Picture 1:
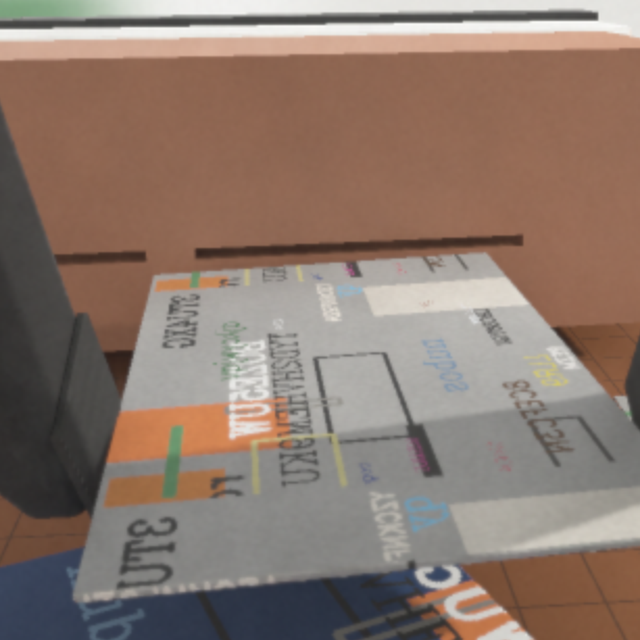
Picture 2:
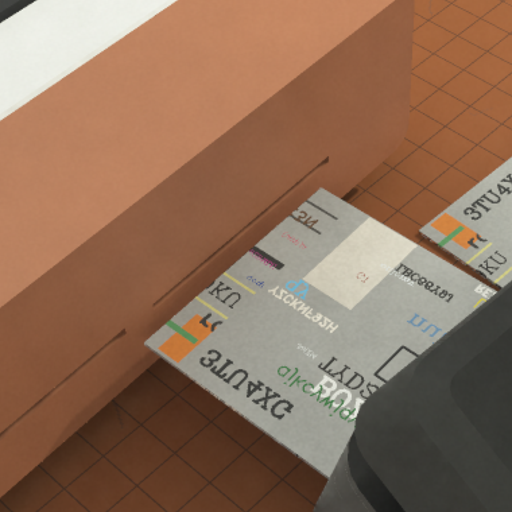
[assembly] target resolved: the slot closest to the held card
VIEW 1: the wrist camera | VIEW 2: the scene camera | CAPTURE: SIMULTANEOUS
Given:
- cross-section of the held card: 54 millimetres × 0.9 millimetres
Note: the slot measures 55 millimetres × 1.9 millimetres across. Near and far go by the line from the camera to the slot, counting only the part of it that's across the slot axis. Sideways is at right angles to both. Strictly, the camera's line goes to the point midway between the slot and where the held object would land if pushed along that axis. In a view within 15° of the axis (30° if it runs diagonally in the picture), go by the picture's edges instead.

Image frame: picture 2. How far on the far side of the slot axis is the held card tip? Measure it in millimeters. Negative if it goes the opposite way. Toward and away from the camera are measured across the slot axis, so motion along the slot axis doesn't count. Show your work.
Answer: Picture 2: tip at (236, 262), slot at (245, 229)
Picture 1: tip at (322, 266), slot at (362, 247)
Let g be the gap along the axis, d the offset away from picture 2's camera, and s the offset downward in picture 2
s ≈ 6.9 mm
In picture 2 it looks 2.0 mm out along the axis: 0.87 g + 0.49 d - 0.01 s = 2.0
In picture 1 it looks -0.1 mm out along the axis: 0.3 g + 0.95 d + 0.13 s = -0.1
Solving: g = 3.6 mm, d = -2.2 mm
Answer: -2.2

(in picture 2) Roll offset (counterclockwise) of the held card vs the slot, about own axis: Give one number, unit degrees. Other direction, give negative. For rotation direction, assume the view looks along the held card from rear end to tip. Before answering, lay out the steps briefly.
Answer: Across its tip, its midline runs from (148, 339) to (316, 192)
Matched to the slot, that would run from (148, 337) to (316, 194)
So it's rolled about 1° counterclockwise
Answer: 1

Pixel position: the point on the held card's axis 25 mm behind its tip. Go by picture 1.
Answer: (337, 317)

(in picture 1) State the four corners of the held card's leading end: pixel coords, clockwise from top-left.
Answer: (162, 274), (477, 252), (477, 258), (163, 279)

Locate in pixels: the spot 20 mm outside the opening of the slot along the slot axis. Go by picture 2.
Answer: (318, 274)

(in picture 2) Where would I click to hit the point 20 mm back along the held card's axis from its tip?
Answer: (309, 309)

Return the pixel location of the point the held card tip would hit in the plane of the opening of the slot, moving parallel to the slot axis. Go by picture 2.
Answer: (223, 253)

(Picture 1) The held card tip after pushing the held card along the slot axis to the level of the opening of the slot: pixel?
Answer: (320, 259)
